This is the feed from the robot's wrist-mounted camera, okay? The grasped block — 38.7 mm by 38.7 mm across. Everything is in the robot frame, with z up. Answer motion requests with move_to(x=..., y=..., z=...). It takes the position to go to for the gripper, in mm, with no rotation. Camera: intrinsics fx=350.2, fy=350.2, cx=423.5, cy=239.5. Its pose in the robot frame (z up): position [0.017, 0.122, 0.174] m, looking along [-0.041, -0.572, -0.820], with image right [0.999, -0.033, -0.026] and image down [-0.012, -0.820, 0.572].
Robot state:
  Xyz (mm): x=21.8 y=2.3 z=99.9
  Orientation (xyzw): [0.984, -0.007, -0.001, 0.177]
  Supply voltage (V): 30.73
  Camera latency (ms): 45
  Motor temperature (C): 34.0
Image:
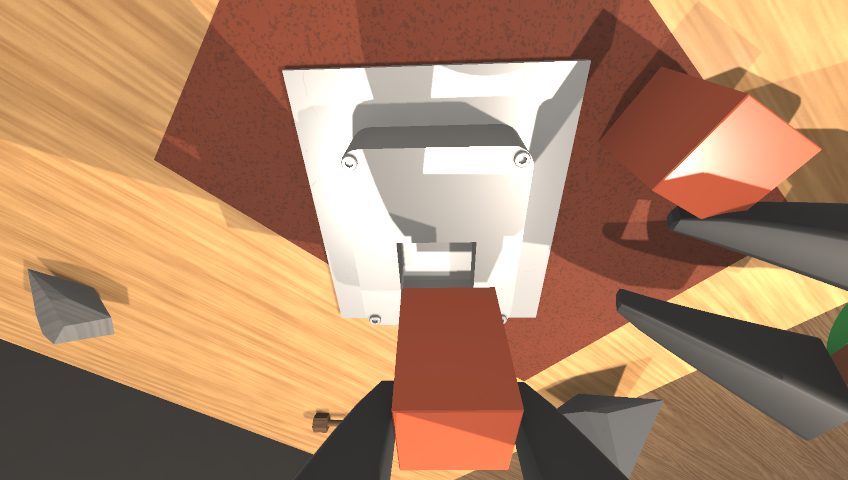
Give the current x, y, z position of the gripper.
x=21.8 y=2.3 z=99.9
